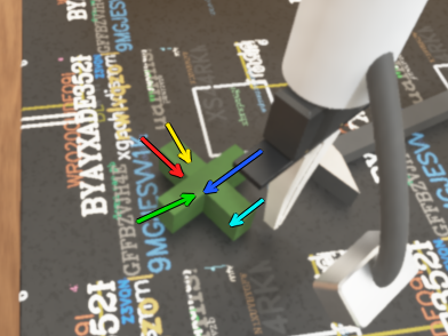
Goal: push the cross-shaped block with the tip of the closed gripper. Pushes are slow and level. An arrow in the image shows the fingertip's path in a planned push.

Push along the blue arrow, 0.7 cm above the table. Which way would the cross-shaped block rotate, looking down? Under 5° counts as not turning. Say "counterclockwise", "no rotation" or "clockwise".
no rotation
